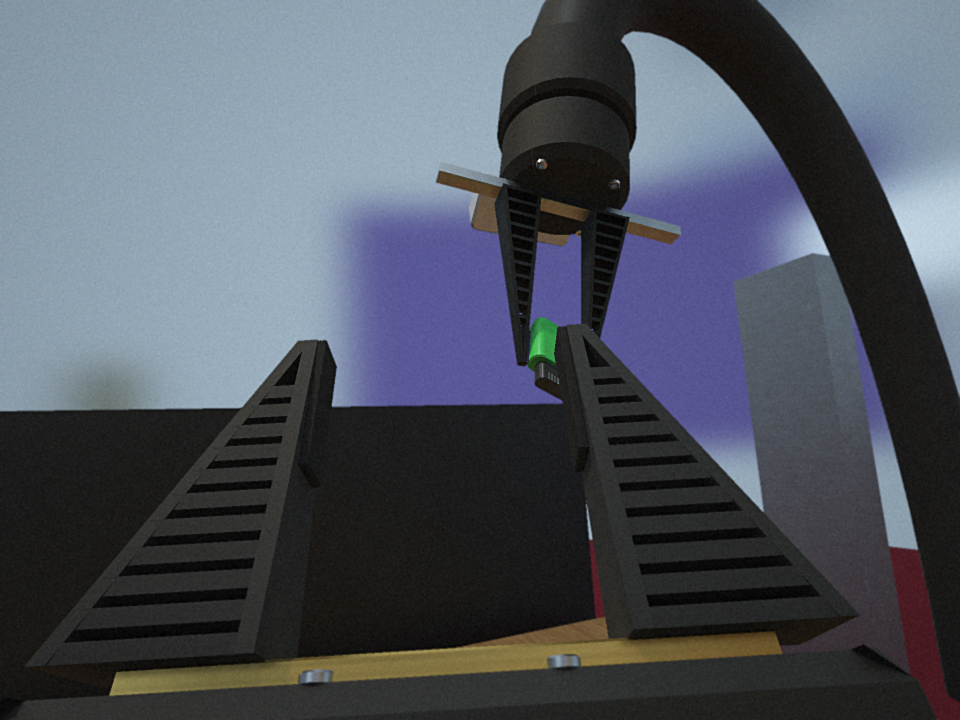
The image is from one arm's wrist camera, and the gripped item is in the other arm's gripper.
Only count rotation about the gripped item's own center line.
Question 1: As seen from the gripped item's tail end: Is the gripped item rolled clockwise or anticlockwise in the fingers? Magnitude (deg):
Anticlockwise, 17°
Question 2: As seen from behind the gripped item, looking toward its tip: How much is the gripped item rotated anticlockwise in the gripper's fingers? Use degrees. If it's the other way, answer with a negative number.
17
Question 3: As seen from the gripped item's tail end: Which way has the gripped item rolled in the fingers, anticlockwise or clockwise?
Anticlockwise
